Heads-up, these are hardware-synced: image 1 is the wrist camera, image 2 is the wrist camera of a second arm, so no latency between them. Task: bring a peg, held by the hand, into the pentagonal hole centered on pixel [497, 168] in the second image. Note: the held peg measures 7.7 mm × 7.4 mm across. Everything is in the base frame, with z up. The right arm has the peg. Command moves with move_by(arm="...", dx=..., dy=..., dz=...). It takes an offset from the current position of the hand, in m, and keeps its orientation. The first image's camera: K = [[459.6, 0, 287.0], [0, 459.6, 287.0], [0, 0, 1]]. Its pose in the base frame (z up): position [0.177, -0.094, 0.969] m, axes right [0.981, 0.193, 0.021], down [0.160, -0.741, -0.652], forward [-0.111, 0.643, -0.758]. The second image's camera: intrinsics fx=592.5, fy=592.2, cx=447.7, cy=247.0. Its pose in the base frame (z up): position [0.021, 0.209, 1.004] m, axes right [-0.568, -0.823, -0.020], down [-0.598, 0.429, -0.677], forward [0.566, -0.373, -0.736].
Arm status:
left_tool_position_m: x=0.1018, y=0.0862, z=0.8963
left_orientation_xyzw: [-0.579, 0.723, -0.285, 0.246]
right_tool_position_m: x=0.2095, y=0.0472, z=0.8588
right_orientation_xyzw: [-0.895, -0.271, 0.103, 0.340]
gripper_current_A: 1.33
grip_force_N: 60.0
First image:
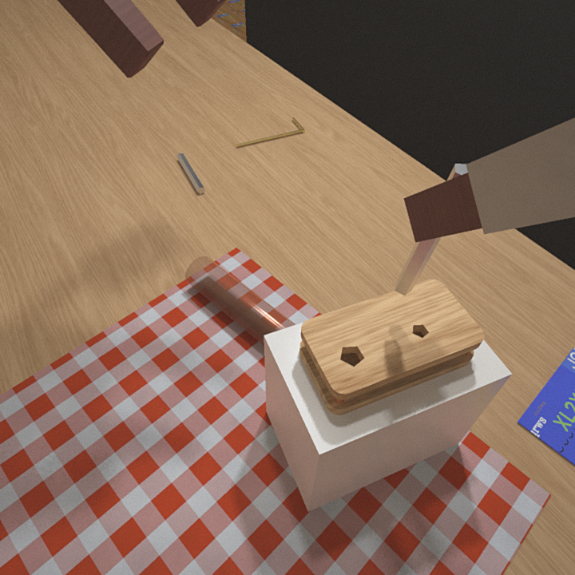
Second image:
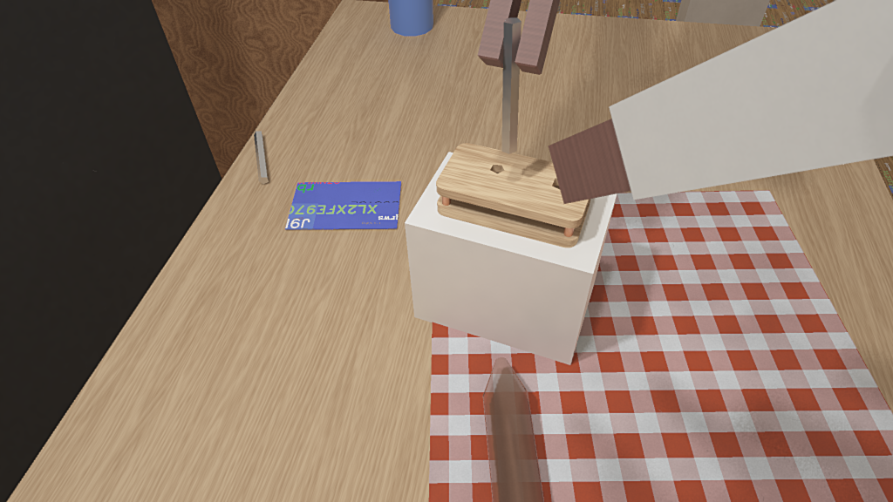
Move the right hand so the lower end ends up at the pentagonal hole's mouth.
move_by(arm="right", dx=0.0133, dy=-0.0038, dz=-0.0234)
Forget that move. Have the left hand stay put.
move_by(arm="left", dx=0.0000, dy=0.0000, dz=0.0000)
